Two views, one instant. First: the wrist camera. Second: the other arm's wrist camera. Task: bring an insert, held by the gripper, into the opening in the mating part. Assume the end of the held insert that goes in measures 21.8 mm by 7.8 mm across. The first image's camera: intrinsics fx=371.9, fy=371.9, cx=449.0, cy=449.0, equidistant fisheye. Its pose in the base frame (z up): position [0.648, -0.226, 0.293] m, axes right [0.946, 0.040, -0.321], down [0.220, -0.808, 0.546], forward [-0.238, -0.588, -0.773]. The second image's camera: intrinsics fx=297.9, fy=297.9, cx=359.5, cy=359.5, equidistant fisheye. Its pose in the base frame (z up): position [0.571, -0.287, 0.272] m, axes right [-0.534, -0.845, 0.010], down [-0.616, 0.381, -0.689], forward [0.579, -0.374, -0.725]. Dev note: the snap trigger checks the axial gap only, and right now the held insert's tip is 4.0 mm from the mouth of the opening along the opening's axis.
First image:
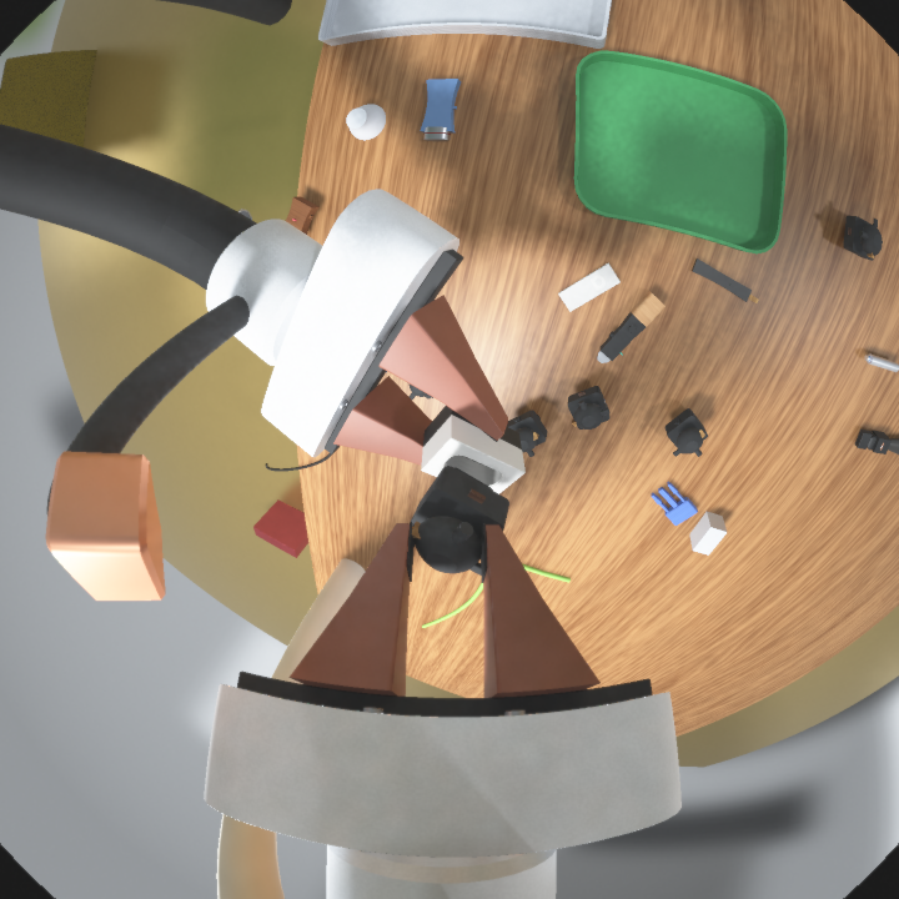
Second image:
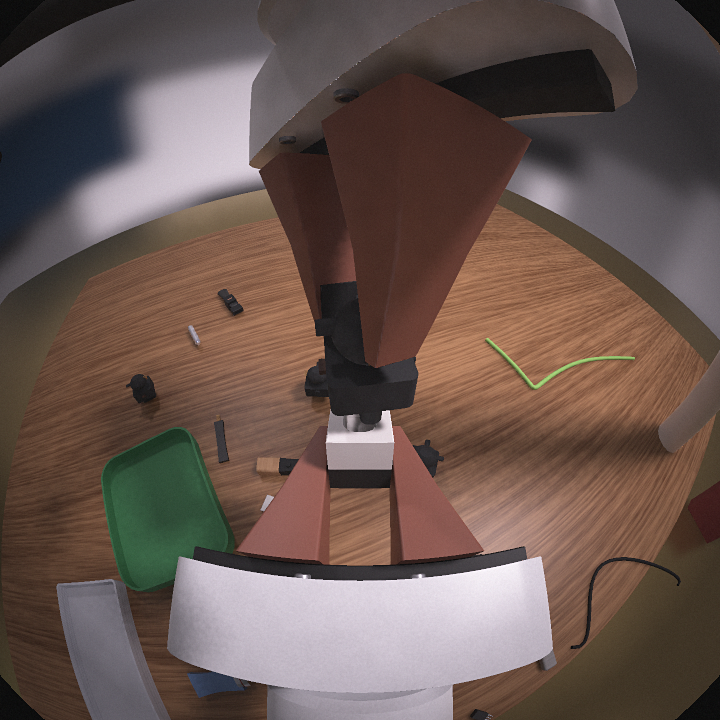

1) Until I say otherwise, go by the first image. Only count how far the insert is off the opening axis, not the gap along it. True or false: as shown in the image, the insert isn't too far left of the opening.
False
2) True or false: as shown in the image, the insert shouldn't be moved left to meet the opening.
True
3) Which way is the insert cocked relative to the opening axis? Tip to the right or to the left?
Right
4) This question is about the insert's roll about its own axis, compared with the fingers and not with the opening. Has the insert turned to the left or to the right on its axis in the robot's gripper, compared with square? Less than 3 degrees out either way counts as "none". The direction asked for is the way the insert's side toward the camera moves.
Right
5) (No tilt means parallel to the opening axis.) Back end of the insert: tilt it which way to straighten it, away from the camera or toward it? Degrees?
Away from the camera, 12°
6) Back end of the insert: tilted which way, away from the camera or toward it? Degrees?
Toward the camera, 12°
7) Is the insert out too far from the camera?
Yes
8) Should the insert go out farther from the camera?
No
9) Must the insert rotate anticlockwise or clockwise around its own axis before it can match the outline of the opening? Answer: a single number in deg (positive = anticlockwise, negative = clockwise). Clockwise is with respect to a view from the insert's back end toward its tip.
-7
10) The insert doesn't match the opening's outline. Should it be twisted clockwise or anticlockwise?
clockwise
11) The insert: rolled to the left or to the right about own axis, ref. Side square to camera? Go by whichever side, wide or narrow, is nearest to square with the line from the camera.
Right
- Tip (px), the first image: (470, 483)
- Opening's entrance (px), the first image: (473, 472)
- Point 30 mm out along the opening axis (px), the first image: (476, 536)
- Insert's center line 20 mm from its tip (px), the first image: (457, 518)
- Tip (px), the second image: (367, 401)
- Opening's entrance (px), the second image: (359, 410)
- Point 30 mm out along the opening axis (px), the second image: (359, 335)
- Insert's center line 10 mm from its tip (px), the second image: (367, 383)
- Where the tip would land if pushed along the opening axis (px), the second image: (367, 410)
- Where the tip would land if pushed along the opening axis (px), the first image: (470, 475)
